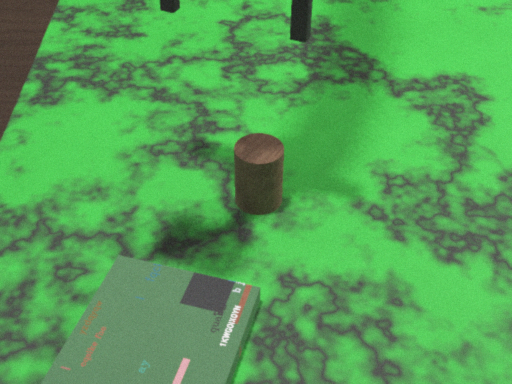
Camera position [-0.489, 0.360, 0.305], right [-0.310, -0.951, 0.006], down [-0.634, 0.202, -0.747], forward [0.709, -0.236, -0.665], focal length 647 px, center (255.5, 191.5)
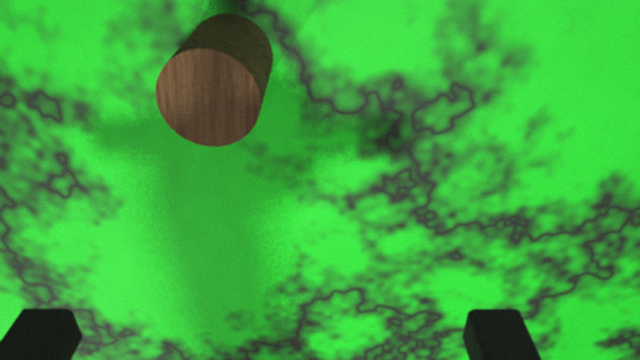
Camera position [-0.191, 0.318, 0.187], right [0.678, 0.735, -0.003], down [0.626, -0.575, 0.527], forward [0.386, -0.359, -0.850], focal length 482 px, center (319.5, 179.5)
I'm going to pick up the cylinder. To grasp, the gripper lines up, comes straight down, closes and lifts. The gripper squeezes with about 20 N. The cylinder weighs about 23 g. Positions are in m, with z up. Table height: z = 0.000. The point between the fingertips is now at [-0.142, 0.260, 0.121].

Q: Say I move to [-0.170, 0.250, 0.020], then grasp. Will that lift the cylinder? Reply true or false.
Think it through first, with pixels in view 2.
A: Open fingertips: [115, 81] and [328, 81]
Their height above the table: 0.020 m
Way in: clear.
The fingers overlap it by 0.025 m from their tips.
Width at the pads: 0.032 m
Once gripped, the pads press on it head-on.
Weight: about 23 g
Center of mass: [221, 75], 0.003 m horizontally from the middle of where it's gripped
The pads can hold that.
Answer: true

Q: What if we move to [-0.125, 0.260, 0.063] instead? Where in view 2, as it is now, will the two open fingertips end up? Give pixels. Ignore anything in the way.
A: [203, 209] and [448, 209]

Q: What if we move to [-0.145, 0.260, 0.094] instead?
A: [113, 234] and [430, 234]

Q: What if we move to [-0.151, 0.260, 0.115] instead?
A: [53, 281] and [434, 282]

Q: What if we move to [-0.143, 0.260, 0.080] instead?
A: [140, 205] and [425, 205]

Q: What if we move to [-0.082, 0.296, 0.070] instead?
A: [380, 242] and [628, 242]

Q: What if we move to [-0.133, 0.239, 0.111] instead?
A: [80, 352] and [401, 353]
